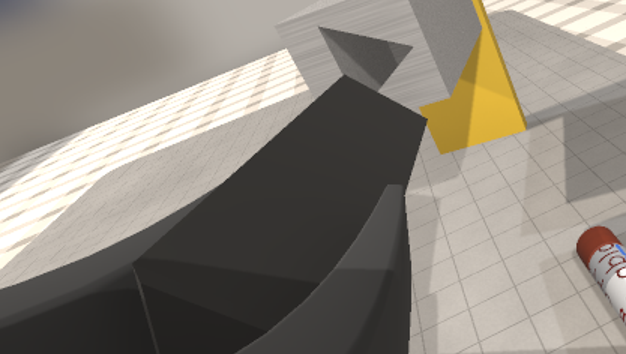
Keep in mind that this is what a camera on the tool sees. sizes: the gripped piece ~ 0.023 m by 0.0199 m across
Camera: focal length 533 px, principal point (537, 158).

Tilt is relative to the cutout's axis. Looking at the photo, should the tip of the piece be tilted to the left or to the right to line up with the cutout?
To the right.
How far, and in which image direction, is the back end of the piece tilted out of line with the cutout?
7.5° to the right
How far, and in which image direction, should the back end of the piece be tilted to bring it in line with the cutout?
7.5° to the left
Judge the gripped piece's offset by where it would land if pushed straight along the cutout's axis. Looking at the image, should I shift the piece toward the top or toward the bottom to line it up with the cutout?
Shift it toward the top of the image.
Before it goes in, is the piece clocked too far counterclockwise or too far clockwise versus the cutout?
clockwise
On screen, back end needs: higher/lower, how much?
Lower, 7.3°
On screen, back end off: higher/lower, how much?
Higher, 7.3°
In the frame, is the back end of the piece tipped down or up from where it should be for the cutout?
up
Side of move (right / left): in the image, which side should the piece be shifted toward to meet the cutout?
Left
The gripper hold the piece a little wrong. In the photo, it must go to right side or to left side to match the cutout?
Left side
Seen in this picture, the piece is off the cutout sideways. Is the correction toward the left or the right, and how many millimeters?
Toward the left, 4.9 mm
